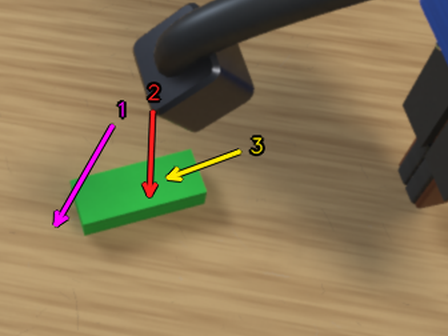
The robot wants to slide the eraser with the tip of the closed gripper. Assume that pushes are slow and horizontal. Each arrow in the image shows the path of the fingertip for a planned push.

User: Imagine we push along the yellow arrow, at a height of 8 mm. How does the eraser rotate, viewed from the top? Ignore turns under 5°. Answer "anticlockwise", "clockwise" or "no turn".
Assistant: no turn
